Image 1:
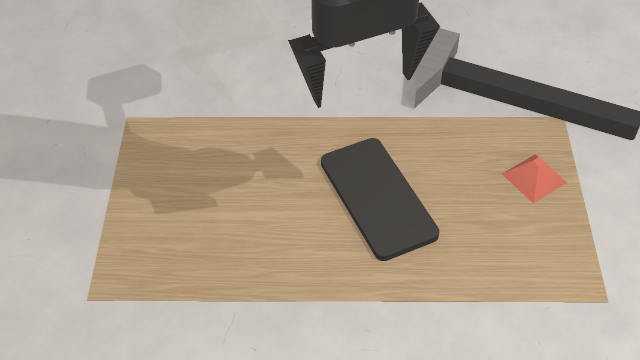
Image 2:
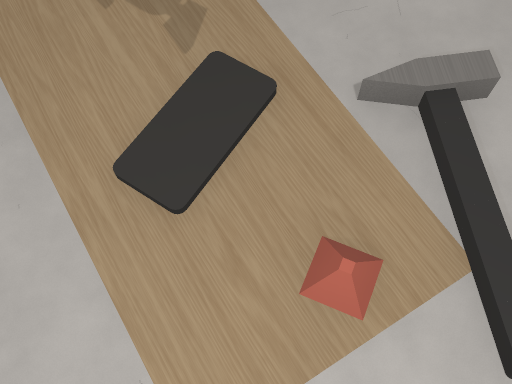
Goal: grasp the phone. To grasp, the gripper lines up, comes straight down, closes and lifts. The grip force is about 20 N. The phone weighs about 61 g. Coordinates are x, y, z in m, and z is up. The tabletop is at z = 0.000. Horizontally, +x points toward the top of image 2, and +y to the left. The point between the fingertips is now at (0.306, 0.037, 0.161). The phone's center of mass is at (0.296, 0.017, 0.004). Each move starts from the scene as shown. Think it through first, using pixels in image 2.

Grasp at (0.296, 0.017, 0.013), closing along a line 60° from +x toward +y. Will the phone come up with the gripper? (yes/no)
Open fingertips: (155, 99) and (240, 141)
Their height above the table: 0.013 m
Way in: clear.
Between the pads: nothing. They close 0.005 m short of it.
Answer: no

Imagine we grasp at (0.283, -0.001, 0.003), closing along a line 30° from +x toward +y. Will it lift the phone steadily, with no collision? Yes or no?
Open fingertips: (198, 105) and (246, 180)
Their height above the table: 0.003 m
Way in: a finger hits the phone at (192, 104).
Answer: No

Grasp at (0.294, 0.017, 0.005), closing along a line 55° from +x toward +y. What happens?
Open fingertips: (160, 104) and (239, 153)
Their height above the table: 0.005 m
Way in: clear.
The fingers overlap it by 0.004 m from their tips.
Width at the pads: 0.066 m
Once gripped, the pads press on it head-on.
Weight: about 61 g
Center of mass: (198, 127), 0.001 m horizontally from the middle of where it's gripped
The pads can hold that.
Answer: It's held firmly, and lifts cleanly.

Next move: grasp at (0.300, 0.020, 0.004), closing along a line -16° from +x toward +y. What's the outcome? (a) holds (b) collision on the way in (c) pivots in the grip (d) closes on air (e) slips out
Open fingertips: (179, 165) and (211, 83)
Their height above the table: 0.004 m
Way in: a finger hits the phone at (184, 163).
Answer: b
